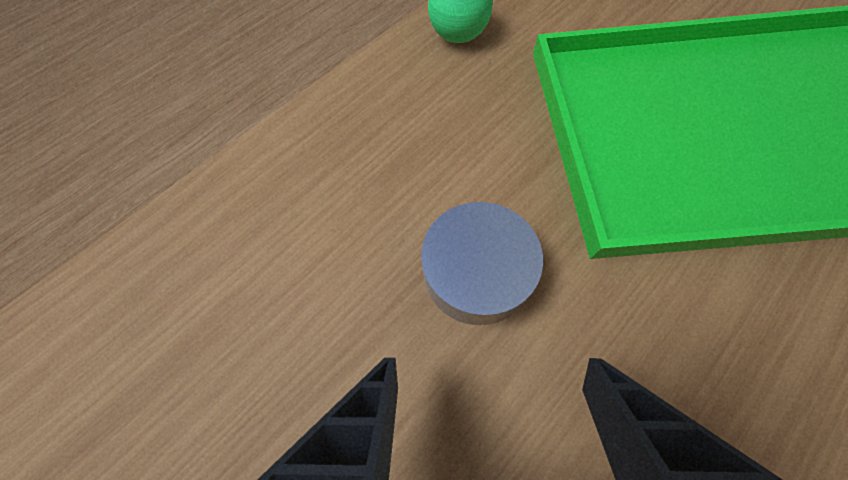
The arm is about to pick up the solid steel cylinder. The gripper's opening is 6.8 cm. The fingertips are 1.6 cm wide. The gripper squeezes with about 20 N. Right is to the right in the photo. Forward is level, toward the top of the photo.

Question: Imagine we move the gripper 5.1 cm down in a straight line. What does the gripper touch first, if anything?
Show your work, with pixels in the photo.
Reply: Path of the gripper's tip: (490, 373) to (477, 379)
Height above the table: 3.9 cm to -1.2 cm
After 3.4 cm, a finger hits the table at (555, 391).
Answer: The table
